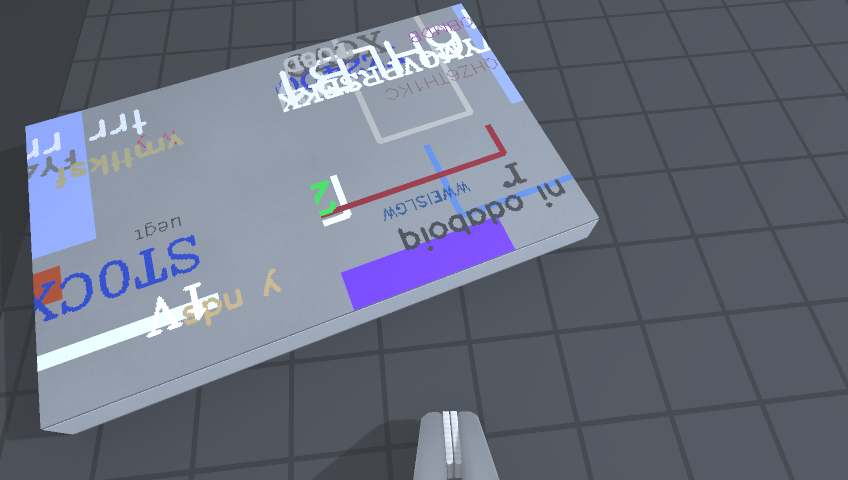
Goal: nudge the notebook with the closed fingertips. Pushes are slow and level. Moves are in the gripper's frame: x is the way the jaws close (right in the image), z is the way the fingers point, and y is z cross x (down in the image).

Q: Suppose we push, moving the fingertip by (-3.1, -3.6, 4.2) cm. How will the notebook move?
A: It slides along with almost no turn.

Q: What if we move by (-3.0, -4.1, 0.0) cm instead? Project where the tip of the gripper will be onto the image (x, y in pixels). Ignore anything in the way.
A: (302, 265)

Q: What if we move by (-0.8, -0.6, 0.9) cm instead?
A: (413, 372)

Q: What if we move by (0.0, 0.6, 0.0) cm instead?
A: (449, 436)
